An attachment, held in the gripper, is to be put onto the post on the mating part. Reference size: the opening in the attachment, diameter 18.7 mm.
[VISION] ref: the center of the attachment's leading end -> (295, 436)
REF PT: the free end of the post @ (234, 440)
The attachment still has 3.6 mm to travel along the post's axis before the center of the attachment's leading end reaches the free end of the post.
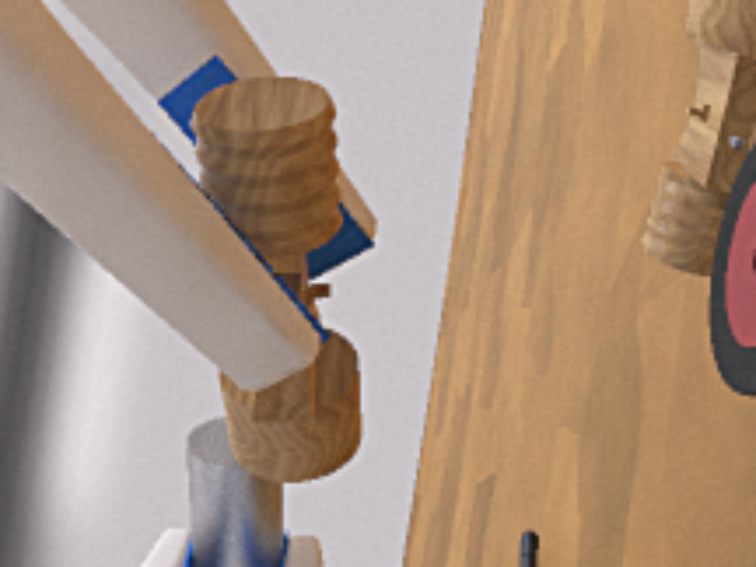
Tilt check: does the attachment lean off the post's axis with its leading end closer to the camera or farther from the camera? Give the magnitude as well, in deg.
12° farther
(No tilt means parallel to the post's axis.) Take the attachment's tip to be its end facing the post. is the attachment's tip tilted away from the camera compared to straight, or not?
yes
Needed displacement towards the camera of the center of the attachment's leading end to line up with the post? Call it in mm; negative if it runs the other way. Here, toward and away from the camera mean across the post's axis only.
-4.6
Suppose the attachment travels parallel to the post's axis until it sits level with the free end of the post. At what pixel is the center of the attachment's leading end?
(295, 453)
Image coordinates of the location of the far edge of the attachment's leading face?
(293, 393)
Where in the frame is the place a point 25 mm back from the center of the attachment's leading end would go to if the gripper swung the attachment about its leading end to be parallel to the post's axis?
(298, 303)
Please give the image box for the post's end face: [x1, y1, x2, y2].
[186, 416, 283, 466]
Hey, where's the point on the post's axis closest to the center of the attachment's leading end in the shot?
(234, 423)
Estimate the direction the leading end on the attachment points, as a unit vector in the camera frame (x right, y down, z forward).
[0.05, 0.72, 0.70]
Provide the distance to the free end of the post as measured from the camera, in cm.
17.5 cm
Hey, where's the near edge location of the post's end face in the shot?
(233, 466)
